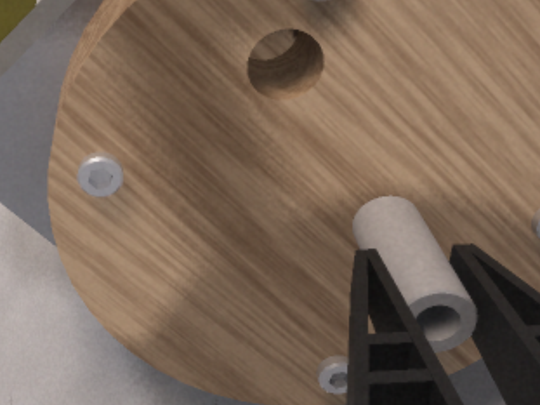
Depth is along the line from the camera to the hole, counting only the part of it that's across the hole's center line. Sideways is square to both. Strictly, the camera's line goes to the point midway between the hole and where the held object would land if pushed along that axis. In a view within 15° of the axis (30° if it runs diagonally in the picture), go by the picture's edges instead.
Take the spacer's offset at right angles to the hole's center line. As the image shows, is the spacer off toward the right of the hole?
Yes
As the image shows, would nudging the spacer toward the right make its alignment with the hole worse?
Yes
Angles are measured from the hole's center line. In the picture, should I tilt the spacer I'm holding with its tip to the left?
Yes
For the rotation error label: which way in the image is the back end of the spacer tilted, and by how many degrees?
Left, 1.9°
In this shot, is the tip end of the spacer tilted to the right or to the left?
It's tilted to the right.
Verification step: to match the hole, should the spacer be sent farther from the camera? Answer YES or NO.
NO
